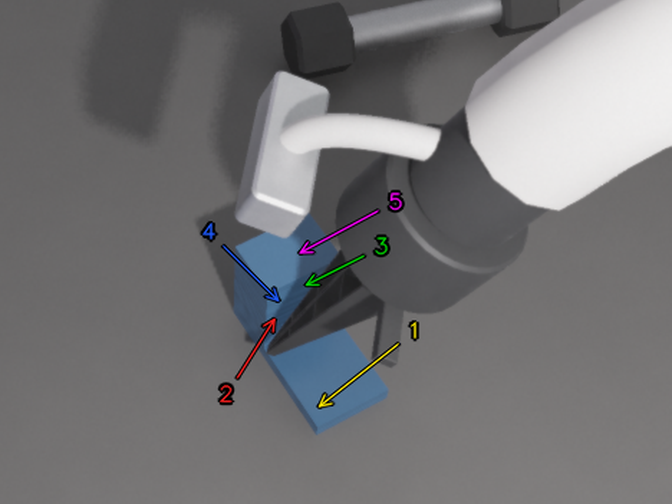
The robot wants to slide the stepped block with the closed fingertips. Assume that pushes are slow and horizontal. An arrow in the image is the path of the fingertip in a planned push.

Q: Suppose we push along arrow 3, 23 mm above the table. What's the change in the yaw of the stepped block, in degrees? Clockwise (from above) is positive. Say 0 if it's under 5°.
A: -7
